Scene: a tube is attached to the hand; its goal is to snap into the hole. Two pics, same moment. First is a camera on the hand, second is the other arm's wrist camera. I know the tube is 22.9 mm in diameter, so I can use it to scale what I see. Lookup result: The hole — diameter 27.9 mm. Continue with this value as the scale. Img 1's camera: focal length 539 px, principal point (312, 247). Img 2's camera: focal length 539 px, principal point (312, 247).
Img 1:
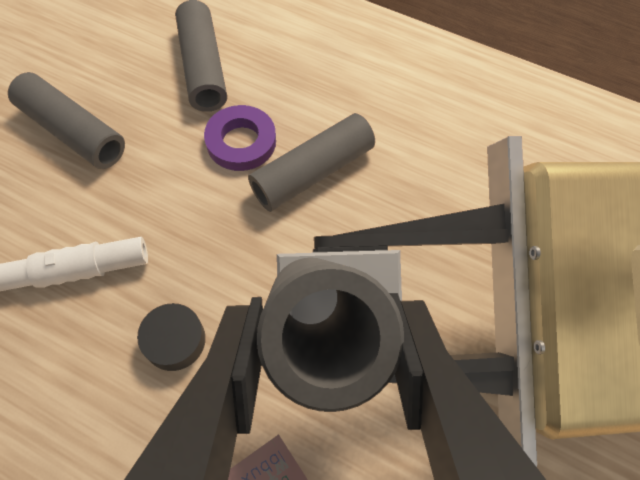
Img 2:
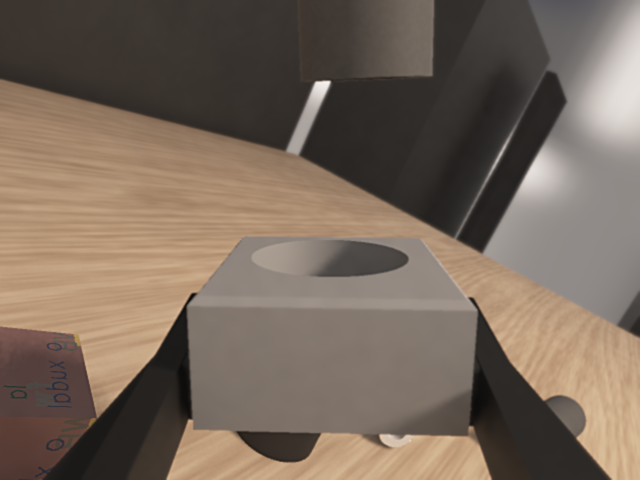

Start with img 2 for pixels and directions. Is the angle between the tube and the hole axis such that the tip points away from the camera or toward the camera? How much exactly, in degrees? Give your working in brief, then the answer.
Tip at (365, 78)
10 mm back along its center line: (365, 17)
If it were straight, that would be at (367, 18)
The difference has a component of 0.6 px toward the camera
At about 1.16 px/mm, that's 0.6 / 1.16 = 0.5 mm
Its back end leans asin(0.5 / 10) = 3° that way, so its tip points away from the camera
=> 3° away

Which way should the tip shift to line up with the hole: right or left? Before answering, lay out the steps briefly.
Tip at (365, 78), hole at (329, 255)
Gap along the axis ≈ 30.7 mm
Pushed straight in, it lands at (361, 248)
Its miss has a component of 31.4 px right
Scale that way ≈ 5.46 px/mm
Offset = 31.4 / 5.46 = 5.8 mm
=> left

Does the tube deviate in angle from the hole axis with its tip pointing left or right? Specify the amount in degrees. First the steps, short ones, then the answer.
Tip at (365, 78)
10 mm back along its center line: (365, 17)
If it were straight, that would be at (367, 18)
The difference has a component of 2.1 px left
At about 5.86 px/mm, that's 2.1 / 5.86 = 0.4 mm
Its back end leans asin(0.4 / 10) = 2° that way, so its tip points right
=> 2° right

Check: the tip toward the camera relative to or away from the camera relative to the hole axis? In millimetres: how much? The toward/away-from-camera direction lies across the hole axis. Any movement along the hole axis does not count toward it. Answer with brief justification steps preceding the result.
Tip at (365, 78), hole at (329, 255)
Gap along the axis ≈ 30.7 mm
Pushed straight in, it lands at (361, 248)
Its miss has a component of 7.5 px away from the camera
Scale that way ≈ 1.24 px/mm
Offset = 7.5 / 1.24 = 6.0 mm
=> 6.0 mm away
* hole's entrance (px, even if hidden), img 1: (329, 309)
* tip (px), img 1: (310, 297)
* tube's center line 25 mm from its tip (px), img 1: (315, 306)
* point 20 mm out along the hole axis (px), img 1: (330, 314)
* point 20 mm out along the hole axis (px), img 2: (331, 141)
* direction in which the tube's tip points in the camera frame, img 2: [0.03, 0.96, 0.27]
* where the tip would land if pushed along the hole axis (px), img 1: (311, 292)

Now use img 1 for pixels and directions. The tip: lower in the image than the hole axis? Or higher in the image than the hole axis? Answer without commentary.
higher
